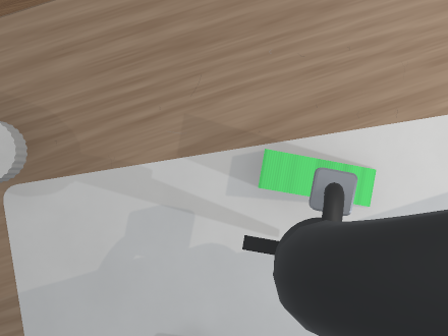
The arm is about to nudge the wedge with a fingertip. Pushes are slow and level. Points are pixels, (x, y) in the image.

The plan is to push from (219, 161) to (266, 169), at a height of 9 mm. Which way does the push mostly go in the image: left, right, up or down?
right

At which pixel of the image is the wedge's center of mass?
(302, 175)

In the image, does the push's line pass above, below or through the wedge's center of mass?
Through it

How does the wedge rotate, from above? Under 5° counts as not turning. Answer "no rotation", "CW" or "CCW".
no rotation
